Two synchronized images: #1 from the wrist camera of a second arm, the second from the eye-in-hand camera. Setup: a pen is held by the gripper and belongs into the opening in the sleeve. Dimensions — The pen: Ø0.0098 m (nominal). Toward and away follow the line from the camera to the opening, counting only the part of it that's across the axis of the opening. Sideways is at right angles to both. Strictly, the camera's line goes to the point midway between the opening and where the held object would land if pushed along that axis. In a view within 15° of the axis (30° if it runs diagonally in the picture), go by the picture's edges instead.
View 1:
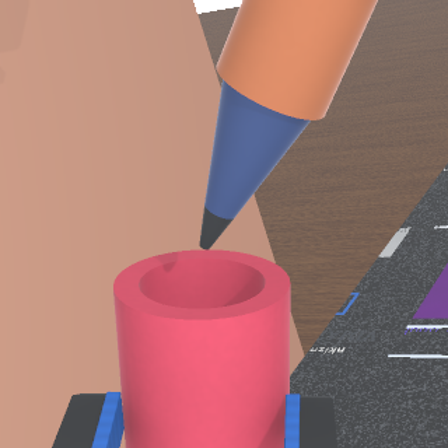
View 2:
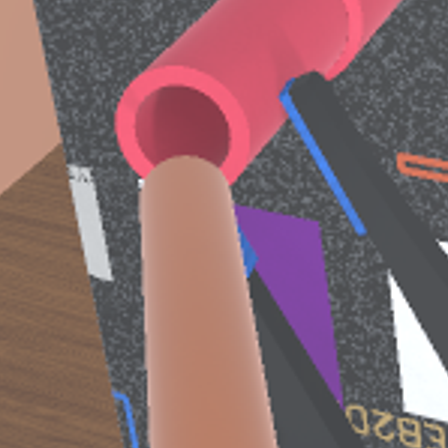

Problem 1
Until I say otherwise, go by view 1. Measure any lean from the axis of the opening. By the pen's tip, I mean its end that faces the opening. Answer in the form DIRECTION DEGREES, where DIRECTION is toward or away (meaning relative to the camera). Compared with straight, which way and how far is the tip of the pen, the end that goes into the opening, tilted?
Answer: away 6
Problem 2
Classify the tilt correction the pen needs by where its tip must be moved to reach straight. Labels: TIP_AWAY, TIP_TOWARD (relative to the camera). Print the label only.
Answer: TIP_TOWARD
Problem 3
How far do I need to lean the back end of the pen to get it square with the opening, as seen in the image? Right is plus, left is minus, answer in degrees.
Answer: -22°
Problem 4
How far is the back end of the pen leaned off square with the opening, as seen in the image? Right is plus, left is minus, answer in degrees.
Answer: 22°
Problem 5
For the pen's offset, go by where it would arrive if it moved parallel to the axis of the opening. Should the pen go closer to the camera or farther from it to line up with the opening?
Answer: Farther
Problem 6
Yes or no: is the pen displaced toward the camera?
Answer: Yes
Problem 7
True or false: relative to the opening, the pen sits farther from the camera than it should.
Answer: False
